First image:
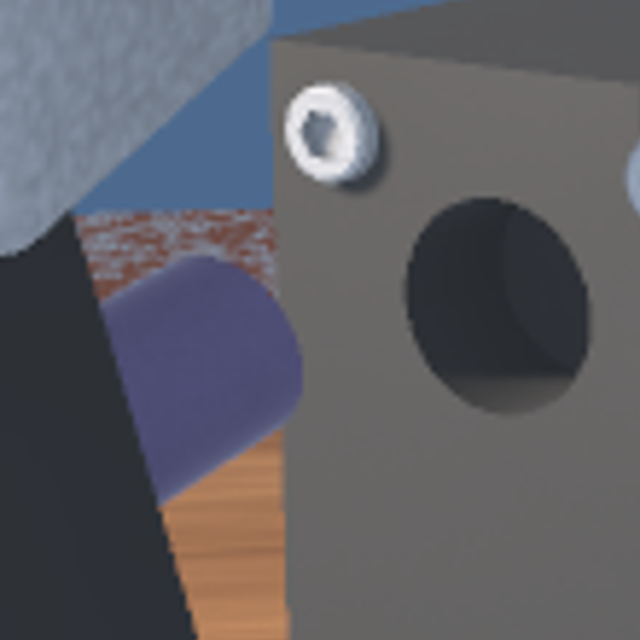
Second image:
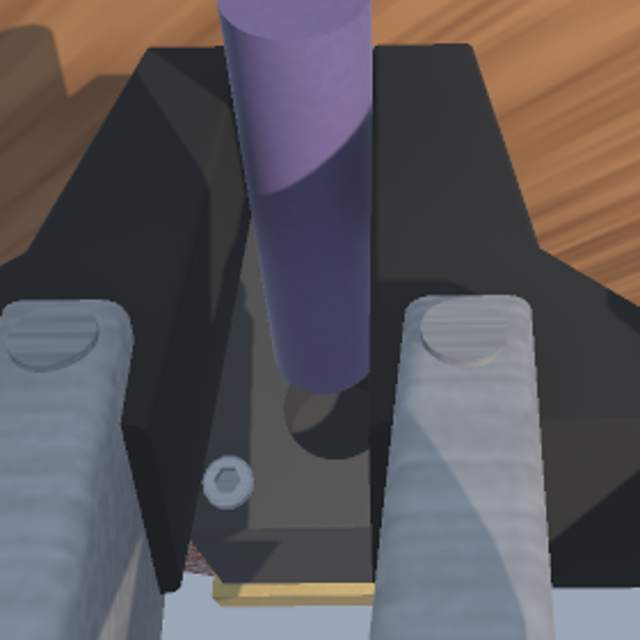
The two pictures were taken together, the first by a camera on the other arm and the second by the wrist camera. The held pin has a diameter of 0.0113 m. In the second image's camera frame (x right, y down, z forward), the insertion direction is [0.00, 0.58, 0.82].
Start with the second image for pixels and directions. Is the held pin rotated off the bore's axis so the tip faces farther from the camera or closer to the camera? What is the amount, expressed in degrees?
9° closer
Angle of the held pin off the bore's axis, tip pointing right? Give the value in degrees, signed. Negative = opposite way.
-2
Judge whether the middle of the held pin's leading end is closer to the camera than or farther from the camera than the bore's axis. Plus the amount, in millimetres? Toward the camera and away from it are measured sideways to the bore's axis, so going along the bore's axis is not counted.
3.5 mm closer
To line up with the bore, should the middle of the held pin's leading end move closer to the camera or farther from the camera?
Farther
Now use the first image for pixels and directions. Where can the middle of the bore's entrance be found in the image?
[496, 307]
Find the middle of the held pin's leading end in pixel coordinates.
[222, 347]
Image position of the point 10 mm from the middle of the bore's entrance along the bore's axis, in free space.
[409, 339]
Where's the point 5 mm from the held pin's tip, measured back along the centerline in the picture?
[168, 380]
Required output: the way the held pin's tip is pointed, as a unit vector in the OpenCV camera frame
[0.48, -0.45, 0.76]
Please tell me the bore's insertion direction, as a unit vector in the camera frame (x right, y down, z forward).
[0.48, -0.30, 0.83]
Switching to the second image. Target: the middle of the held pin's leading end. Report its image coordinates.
[326, 347]
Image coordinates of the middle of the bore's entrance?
[337, 405]
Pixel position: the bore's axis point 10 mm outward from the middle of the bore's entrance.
[333, 378]
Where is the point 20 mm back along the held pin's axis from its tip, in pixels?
[315, 232]
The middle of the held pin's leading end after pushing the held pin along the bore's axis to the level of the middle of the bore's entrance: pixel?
[338, 431]
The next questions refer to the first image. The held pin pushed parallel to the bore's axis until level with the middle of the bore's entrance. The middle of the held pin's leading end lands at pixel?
[494, 254]
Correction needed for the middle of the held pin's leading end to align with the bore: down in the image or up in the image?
Down
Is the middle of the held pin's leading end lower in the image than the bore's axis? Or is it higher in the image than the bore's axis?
Higher
